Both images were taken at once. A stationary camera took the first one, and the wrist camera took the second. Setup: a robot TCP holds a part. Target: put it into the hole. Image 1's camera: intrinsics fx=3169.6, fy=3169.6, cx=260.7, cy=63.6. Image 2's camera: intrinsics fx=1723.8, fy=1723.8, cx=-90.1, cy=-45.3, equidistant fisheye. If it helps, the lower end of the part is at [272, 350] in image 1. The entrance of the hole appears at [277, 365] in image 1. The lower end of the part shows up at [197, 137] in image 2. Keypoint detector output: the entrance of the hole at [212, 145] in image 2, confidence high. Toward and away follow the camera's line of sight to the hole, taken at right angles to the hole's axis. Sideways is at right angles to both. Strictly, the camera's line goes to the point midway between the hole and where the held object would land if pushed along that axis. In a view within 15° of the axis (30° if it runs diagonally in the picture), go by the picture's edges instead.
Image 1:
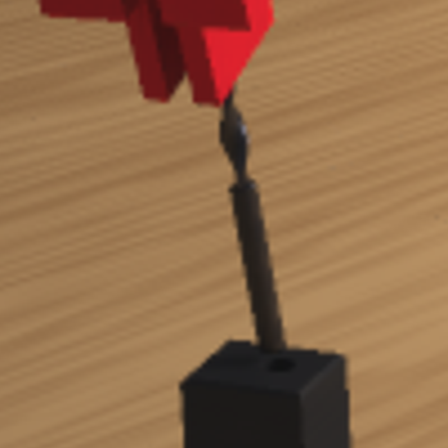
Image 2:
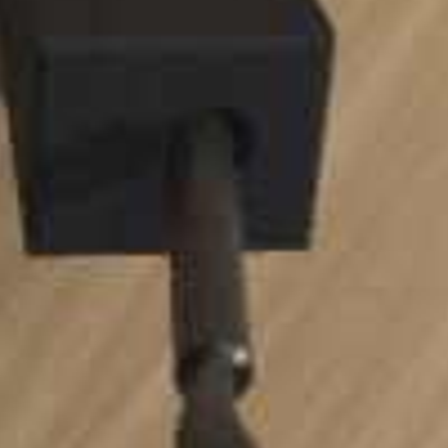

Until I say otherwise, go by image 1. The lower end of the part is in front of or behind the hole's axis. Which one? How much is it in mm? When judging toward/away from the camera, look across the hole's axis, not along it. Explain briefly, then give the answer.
Image 1: leading end at [272, 350], hole at [277, 365]
Image 2: leading end at [197, 137], hole at [212, 145]
Let g be the gap along the axis, d the offset away from image 1's camera, and s the offset to the right in image 1
s ≈ -0.6 mm
In image 1 it looks 2.5 mm out along the axis: 0.92 g + 0.39 d = 2.5
In image 2 it looks -0.9 mm out along the axis: 0.52 g - 0.85 d - 0.07 s = -0.9
Solving: g = 1.8 mm, d = 2.2 mm
Final answer: Behind, 2.2 mm

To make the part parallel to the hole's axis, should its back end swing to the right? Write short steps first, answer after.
Leading end at [272, 350]
30 mm back along its center line: [241, 176]
If it were straight, that would be at [262, 177]
The difference has a component of 21.2 px to the left
At about 6.22 px/mm, that's 21.2 / 6.22 = 3.4 mm
Its back end leans asin(3.4 / 30) = 7° that way, so its leading end points to the right
Final answer: Yes

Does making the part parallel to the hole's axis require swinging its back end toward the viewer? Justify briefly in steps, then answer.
Leading end at [272, 350]
30 mm back along its center line: [241, 176]
If it were straight, that would be at [262, 177]
The difference has a component of 4.0 px away from the viewer
At about 2.11 px/mm, that's 4.0 / 2.11 = 1.9 mm
Its back end leans asin(1.9 / 30) = 4° that way, so its leading end points toward the viewer
Final answer: Yes
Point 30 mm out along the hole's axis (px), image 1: [267, 192]
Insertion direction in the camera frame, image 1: [0.06, 0.95, 0.31]
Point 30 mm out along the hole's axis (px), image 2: [299, 400]
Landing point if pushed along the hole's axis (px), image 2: [193, 124]
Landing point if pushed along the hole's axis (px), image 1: [273, 360]
